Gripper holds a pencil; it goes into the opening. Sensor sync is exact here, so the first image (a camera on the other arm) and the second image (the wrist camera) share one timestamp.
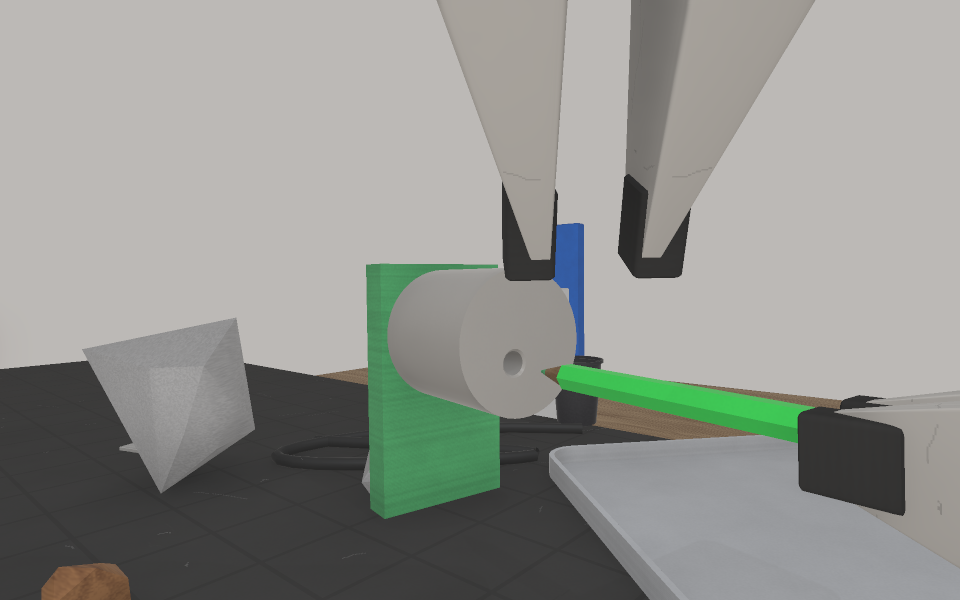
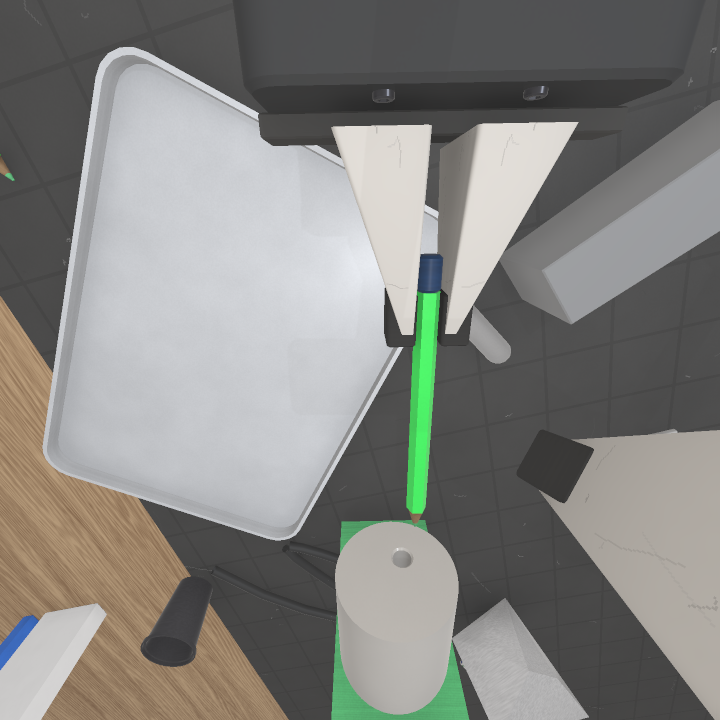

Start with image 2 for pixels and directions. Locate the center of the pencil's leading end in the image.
[414, 526]

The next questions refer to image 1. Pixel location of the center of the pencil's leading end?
[541, 371]

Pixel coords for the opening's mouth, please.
[514, 363]

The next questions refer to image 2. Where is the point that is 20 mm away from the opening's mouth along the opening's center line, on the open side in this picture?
[403, 527]

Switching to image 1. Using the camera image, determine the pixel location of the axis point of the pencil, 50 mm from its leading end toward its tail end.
[667, 396]

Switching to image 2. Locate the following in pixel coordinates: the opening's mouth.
[402, 557]

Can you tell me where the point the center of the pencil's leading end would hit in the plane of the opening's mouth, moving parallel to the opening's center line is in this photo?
[412, 557]

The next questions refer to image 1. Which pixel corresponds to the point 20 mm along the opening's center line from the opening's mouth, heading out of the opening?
[551, 369]

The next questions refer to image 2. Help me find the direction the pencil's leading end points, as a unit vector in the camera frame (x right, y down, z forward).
[0.02, 0.92, 0.38]

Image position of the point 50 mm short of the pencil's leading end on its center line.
[419, 435]

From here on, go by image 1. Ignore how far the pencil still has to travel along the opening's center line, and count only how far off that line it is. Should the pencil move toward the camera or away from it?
away

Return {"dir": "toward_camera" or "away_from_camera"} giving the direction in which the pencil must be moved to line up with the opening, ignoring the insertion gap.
{"dir": "away_from_camera"}

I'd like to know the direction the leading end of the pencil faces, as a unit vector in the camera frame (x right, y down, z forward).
[-0.58, -0.04, 0.81]

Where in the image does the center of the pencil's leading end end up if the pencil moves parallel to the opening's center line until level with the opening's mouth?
[503, 364]

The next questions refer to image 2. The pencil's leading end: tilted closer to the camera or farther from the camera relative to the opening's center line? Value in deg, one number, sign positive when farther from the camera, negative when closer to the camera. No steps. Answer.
-1

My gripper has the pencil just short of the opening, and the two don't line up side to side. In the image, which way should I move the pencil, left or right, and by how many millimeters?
Left, 5.2 mm

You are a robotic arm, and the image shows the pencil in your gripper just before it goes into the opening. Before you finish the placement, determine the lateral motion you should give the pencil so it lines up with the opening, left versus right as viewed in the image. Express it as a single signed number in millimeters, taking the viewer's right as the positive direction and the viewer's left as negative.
-5.2 mm
